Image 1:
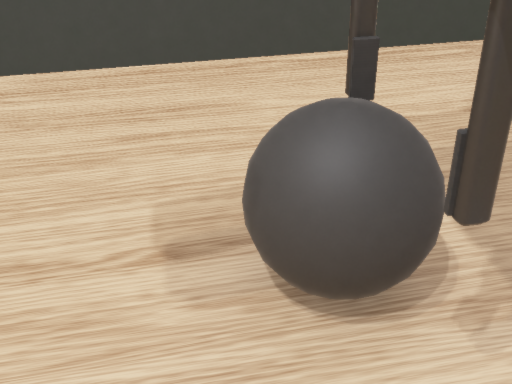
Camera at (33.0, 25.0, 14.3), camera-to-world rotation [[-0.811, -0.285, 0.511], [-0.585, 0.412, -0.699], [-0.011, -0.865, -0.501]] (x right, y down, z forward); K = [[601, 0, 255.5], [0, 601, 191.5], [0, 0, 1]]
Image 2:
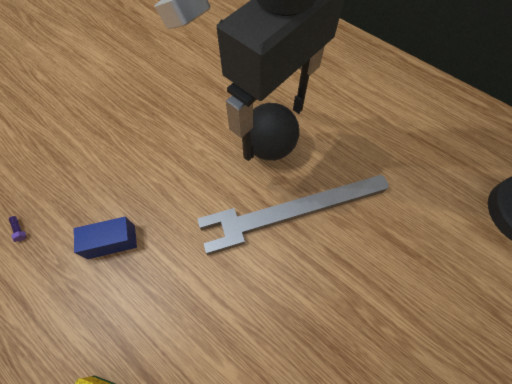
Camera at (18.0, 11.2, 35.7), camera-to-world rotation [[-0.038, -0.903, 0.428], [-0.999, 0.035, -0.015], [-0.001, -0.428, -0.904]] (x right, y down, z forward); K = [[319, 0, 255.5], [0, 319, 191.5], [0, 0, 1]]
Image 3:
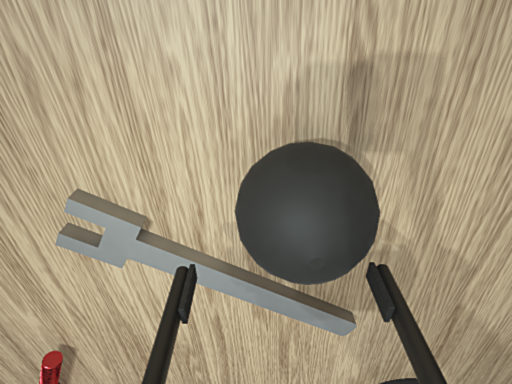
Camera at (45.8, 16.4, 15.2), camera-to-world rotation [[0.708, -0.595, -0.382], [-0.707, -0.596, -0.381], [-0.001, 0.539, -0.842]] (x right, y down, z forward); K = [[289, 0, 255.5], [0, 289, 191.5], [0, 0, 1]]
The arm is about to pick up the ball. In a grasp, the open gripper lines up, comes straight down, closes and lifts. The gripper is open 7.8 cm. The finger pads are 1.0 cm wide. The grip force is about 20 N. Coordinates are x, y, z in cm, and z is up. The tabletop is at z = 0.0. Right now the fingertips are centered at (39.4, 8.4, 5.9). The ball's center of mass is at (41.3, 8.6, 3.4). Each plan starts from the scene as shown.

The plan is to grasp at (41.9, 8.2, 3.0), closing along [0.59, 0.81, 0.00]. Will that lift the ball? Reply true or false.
true

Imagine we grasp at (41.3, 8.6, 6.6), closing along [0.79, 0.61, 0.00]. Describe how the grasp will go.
It slips out as the fingers close.

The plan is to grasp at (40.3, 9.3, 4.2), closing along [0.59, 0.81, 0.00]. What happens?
It's held firmly, and lifts cleanly.

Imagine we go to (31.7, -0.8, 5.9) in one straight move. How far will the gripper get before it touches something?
All the way

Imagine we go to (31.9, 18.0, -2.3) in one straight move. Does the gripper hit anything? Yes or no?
Yes

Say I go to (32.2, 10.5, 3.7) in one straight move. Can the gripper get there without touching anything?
No.
